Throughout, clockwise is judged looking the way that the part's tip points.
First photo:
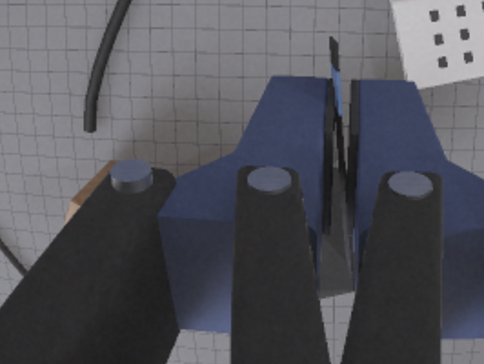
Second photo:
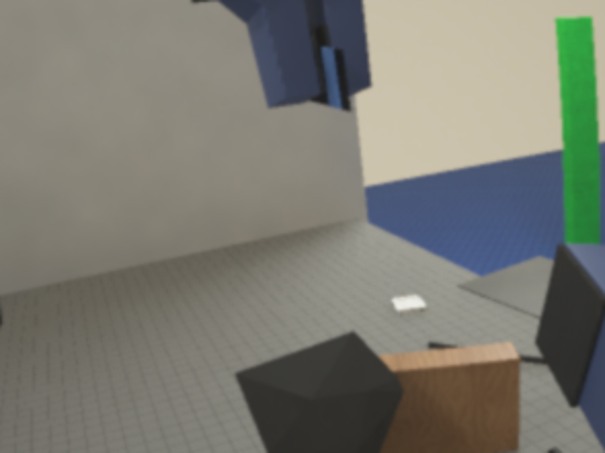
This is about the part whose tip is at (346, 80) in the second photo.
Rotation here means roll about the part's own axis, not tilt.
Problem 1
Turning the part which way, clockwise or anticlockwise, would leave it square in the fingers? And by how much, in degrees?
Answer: 4° anticlockwise
